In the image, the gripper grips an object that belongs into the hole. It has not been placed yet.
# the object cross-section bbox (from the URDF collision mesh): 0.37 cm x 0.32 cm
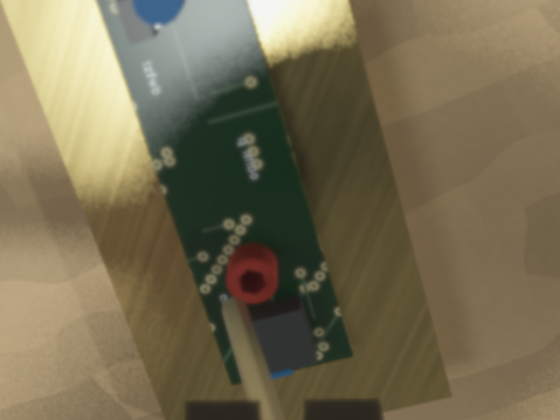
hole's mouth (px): [251, 282]
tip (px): [233, 306]
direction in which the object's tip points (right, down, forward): [-0.15, -0.32, 0.94]
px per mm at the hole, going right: 6.6
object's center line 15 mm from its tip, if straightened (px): [229, 365]
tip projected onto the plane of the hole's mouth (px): [234, 288]
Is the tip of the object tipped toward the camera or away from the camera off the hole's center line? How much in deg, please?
1 deg away
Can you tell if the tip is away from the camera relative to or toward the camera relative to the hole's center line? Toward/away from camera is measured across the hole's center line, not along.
away
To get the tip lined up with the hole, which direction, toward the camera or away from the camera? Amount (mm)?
1.2 mm toward
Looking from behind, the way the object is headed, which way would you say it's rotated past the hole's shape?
Clockwise.
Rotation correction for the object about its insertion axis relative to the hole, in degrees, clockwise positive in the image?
-17
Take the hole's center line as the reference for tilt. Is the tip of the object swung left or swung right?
It's swung left.
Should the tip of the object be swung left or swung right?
It should be swung right.
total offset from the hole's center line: 2.8 mm
